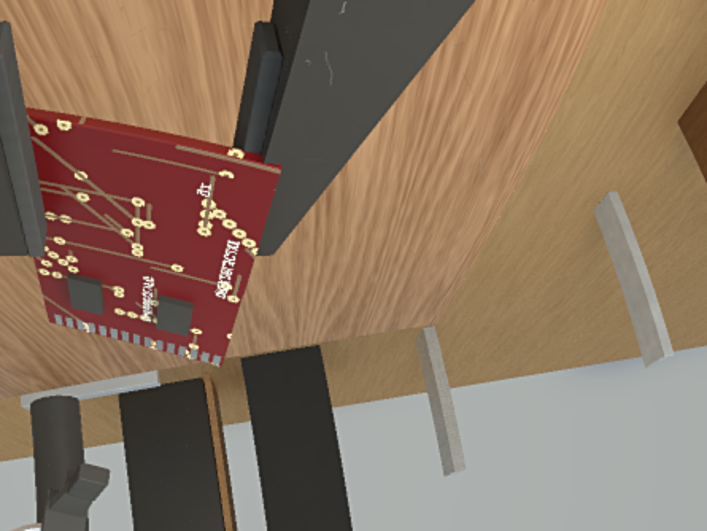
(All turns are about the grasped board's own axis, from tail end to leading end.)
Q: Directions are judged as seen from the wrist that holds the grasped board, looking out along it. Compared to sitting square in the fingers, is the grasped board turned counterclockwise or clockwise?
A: clockwise
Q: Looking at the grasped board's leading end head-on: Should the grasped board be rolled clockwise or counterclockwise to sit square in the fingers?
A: clockwise
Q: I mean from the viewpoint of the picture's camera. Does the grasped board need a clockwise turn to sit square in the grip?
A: no
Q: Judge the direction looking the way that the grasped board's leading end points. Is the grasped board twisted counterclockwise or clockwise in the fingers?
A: clockwise
